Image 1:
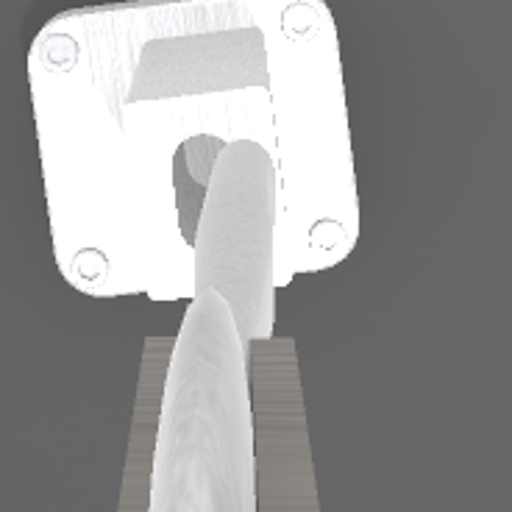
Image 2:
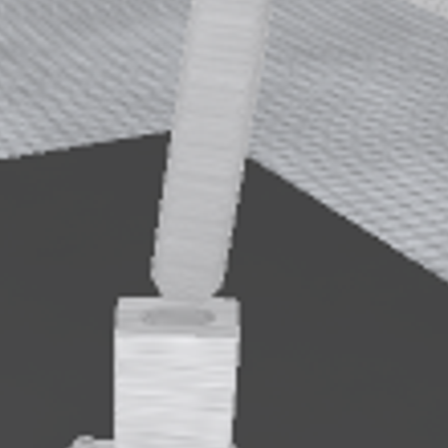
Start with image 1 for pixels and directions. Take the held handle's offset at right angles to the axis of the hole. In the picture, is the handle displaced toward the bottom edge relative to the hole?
No

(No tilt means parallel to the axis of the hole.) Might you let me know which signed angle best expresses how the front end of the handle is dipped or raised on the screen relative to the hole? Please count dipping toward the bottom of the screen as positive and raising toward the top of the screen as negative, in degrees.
+6°

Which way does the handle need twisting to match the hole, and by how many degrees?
Counterclockwise, 8°

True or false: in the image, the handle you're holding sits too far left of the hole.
False

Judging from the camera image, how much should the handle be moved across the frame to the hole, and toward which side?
4.9 mm toward the left
